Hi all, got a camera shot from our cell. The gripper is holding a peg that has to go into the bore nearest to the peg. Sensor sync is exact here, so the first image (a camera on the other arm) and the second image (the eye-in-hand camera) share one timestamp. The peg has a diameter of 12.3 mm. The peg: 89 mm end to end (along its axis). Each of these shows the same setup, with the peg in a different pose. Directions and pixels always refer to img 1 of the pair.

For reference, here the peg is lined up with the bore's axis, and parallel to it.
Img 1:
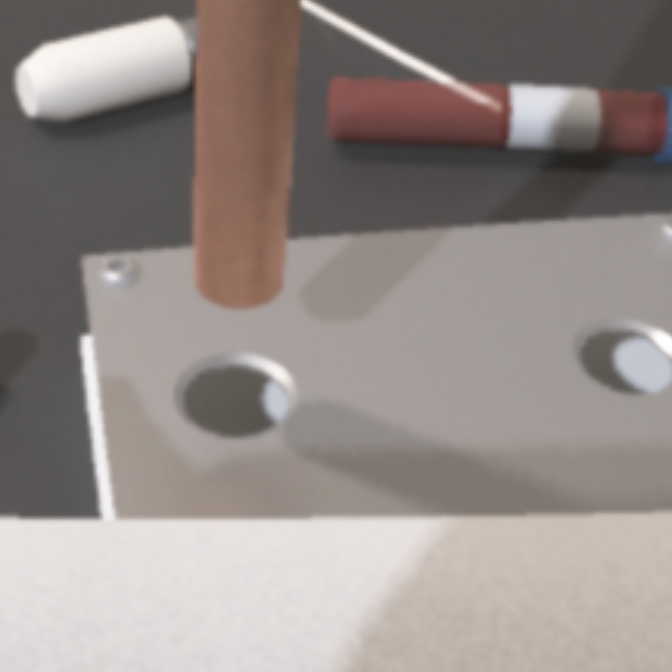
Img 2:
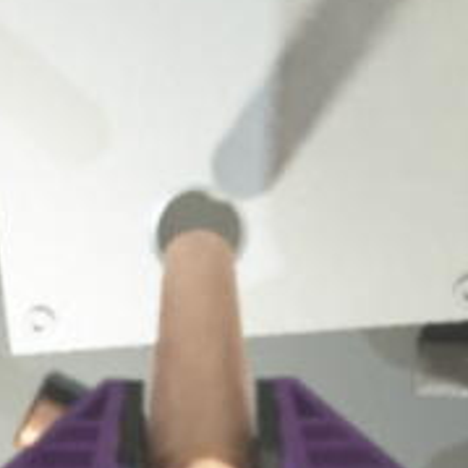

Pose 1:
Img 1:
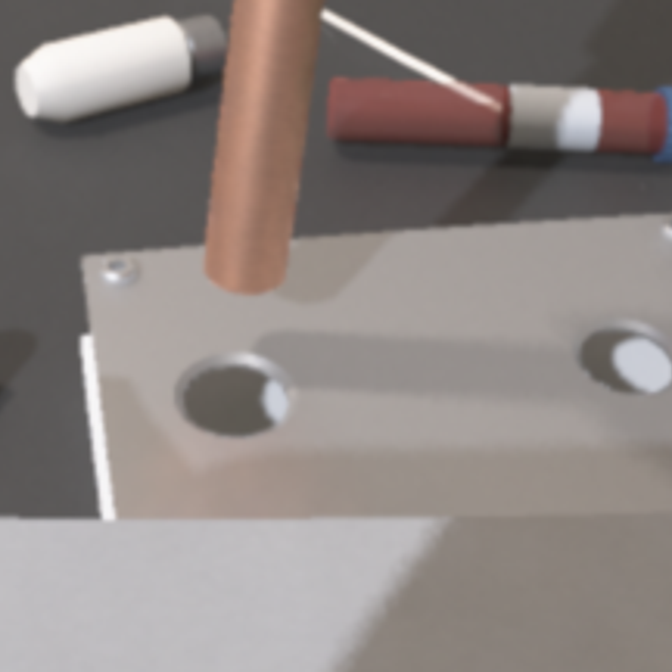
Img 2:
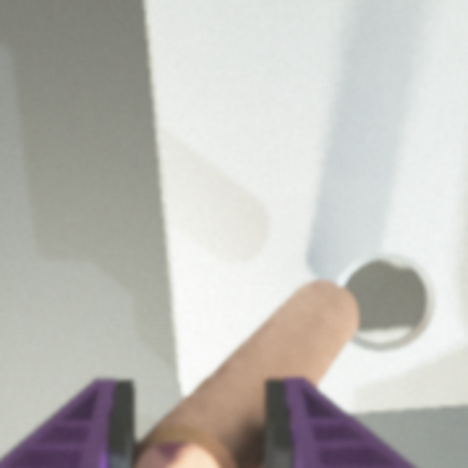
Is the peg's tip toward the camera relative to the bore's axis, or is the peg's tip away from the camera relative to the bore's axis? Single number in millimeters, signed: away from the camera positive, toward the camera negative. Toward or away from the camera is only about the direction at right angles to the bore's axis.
11.9
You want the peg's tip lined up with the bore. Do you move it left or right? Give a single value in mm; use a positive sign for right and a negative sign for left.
-0.6
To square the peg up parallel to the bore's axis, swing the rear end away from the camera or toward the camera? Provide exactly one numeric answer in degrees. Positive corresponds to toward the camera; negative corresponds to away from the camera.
16
